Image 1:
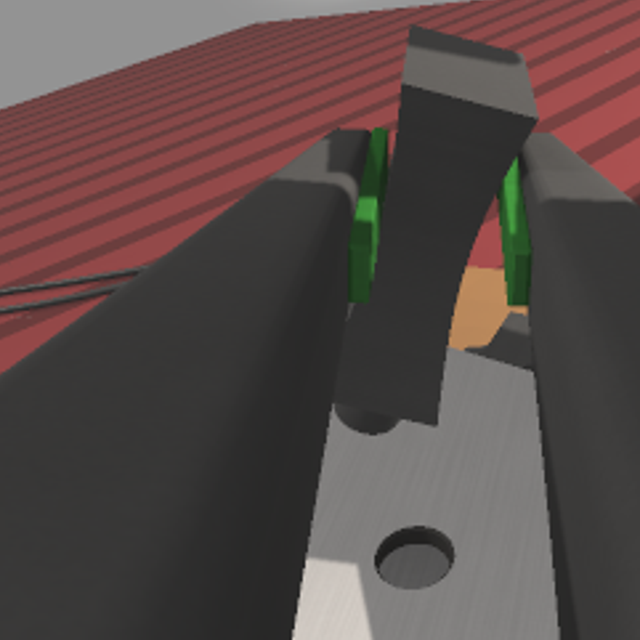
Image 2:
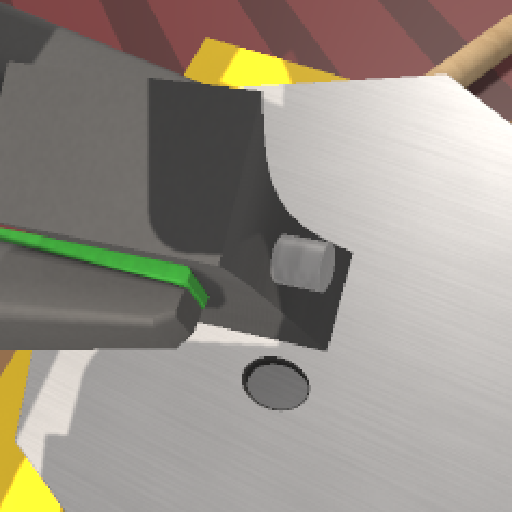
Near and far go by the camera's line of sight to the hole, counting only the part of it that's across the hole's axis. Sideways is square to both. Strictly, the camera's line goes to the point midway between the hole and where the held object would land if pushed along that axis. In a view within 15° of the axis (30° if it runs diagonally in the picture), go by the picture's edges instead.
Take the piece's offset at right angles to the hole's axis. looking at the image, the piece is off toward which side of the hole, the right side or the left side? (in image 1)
the left side
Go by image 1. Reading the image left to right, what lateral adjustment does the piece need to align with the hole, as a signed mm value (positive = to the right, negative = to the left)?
+7.4 mm
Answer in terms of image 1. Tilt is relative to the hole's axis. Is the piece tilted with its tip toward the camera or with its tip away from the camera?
It's tilted 3° with its tip away from the camera.
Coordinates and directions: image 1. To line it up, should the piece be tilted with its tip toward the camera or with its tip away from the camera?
Tilt it 3° with its tip toward the camera.
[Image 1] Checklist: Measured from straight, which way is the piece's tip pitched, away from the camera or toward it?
The tip is pitched 3° away from the camera.
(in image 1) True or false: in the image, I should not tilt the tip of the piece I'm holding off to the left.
True
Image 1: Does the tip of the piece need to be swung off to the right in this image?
Yes.
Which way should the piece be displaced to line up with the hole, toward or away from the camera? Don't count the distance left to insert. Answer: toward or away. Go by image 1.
toward
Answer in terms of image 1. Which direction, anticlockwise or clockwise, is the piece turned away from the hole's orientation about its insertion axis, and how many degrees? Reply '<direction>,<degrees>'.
anticlockwise,9
